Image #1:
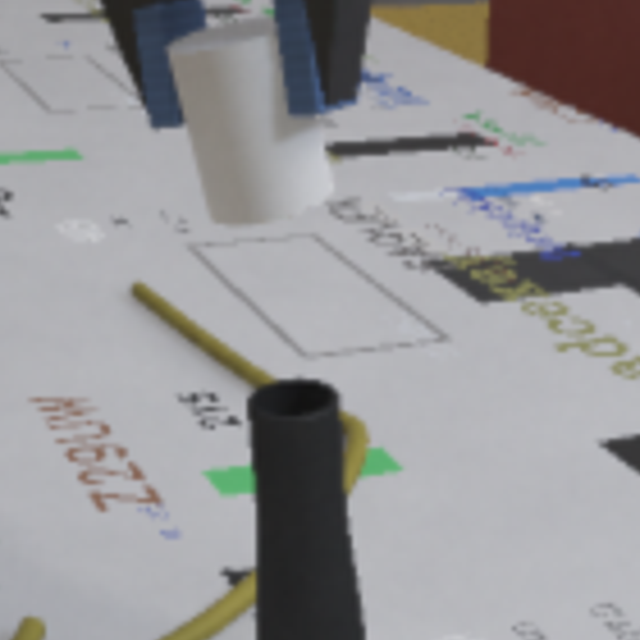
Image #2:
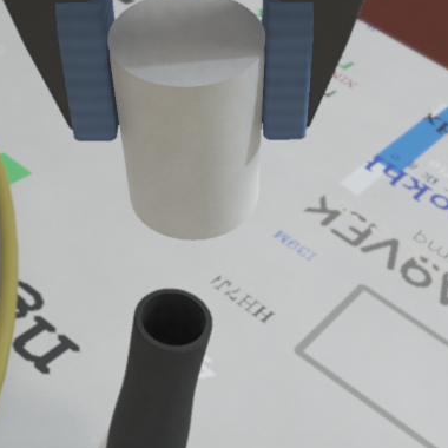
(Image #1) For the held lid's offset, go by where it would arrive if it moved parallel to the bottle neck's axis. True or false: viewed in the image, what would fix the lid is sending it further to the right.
True
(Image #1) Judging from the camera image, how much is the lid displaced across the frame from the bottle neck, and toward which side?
1.3 mm toward the left
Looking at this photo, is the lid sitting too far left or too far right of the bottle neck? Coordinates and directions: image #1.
It's sitting too far left.
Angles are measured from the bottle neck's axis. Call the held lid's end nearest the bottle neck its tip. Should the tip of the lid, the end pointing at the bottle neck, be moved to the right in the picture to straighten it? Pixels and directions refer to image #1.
No
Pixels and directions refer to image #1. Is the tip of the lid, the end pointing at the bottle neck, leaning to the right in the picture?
Yes
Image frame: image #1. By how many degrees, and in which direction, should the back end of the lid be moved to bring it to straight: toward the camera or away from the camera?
5.0°, toward the camera
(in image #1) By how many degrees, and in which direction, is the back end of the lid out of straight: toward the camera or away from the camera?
5.0°, away from the camera
